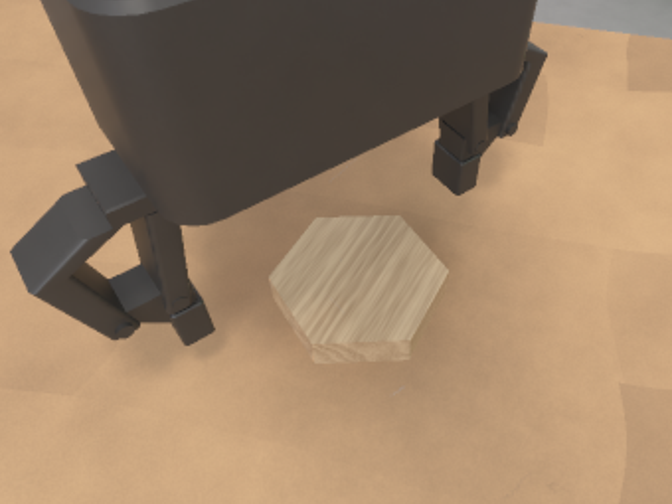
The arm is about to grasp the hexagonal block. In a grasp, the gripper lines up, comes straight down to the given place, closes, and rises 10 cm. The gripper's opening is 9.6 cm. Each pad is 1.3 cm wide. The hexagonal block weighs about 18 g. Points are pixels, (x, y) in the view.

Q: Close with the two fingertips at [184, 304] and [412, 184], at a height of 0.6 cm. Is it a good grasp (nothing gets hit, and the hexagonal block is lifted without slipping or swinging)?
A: No.
